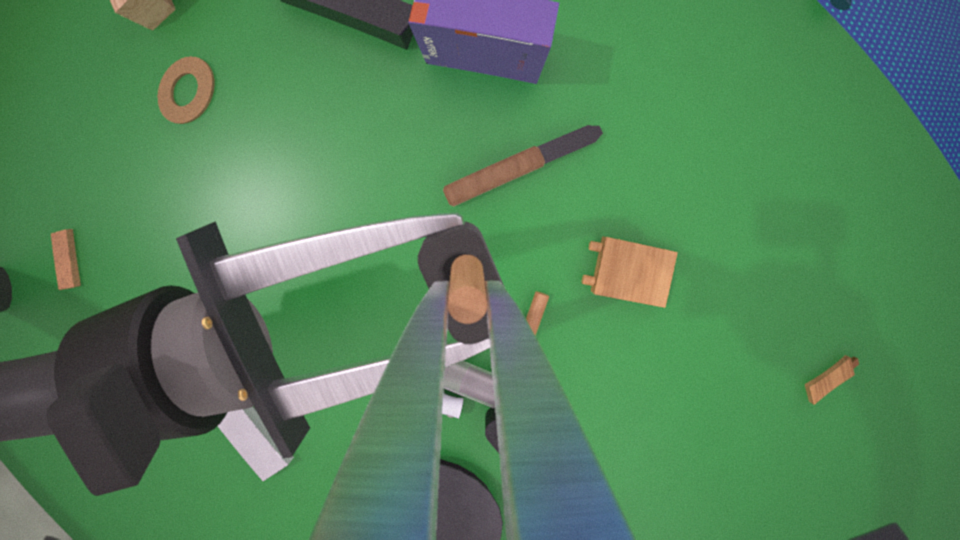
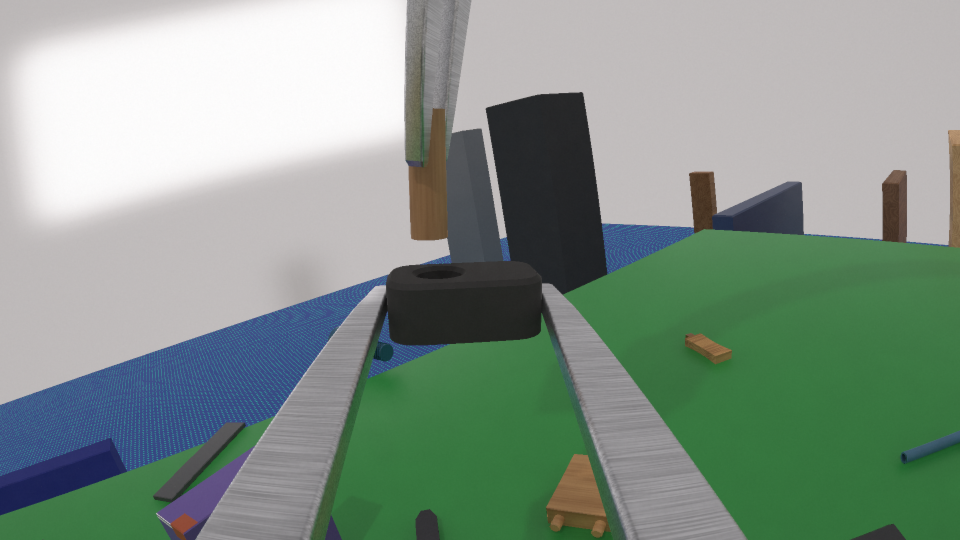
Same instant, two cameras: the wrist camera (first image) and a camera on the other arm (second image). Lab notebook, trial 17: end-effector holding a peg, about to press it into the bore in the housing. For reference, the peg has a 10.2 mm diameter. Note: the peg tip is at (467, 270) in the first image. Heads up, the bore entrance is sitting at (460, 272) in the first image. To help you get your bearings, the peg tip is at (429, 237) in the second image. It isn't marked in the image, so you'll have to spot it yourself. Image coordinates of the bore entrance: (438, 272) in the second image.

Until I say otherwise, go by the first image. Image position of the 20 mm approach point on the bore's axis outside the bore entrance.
(459, 290)

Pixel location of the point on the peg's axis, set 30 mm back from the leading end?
(467, 299)

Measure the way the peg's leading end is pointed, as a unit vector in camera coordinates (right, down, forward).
[-0.03, -0.26, 0.96]

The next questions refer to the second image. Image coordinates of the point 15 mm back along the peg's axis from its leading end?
(427, 182)

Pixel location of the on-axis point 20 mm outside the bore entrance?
(436, 198)

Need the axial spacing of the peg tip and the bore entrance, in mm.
9.0 mm

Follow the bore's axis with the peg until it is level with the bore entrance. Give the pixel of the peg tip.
(430, 269)

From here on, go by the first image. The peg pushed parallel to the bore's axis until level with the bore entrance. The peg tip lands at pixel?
(467, 263)

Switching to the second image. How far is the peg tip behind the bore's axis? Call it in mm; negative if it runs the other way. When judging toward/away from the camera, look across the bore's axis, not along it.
+3.4

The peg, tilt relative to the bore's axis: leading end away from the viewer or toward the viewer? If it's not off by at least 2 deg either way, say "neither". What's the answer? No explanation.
neither

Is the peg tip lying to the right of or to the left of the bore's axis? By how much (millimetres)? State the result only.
left, 2.3 mm
